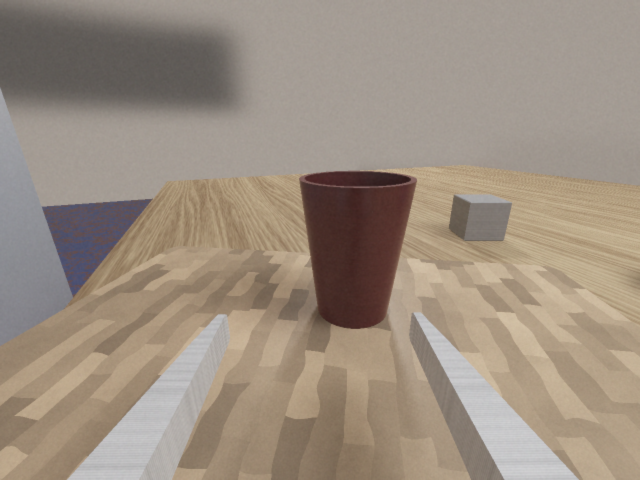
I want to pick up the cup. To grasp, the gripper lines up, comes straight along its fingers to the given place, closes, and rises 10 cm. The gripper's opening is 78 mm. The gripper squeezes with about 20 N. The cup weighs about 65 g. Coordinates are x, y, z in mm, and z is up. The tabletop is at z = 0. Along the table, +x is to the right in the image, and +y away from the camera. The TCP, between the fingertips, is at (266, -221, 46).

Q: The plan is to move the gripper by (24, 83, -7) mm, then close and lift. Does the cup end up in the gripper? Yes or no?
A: Yes

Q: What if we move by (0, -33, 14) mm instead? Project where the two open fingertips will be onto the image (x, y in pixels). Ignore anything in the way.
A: (191, 354) and (446, 351)

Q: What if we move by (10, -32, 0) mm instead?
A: (231, 386) and (470, 383)

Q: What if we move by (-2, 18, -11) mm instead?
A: (238, 321) and (393, 320)
